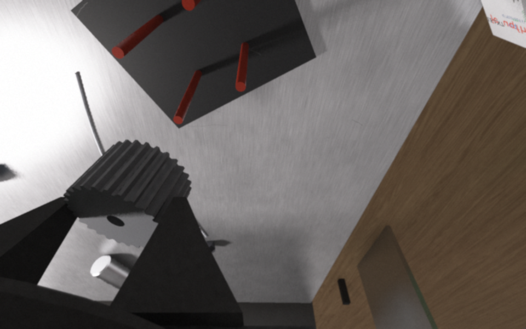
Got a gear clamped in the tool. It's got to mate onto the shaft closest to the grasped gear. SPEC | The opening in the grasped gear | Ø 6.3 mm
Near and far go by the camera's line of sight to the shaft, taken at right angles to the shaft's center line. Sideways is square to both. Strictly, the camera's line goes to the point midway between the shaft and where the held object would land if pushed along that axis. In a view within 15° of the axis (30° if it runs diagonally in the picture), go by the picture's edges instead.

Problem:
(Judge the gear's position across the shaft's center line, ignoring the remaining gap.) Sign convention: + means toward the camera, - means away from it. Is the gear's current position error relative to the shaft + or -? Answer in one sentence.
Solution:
The error is +.
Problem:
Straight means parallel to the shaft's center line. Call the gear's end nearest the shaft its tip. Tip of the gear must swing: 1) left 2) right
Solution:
1
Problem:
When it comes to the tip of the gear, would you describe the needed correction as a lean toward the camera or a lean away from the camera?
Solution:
Away
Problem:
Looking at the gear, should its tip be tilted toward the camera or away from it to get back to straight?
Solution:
away
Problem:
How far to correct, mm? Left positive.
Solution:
-1.3 mm
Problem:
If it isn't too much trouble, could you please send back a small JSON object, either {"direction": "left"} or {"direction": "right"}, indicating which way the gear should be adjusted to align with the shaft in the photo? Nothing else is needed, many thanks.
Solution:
{"direction": "right"}
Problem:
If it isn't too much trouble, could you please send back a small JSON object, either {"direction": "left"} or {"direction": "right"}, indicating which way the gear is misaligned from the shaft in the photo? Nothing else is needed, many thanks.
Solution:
{"direction": "left"}
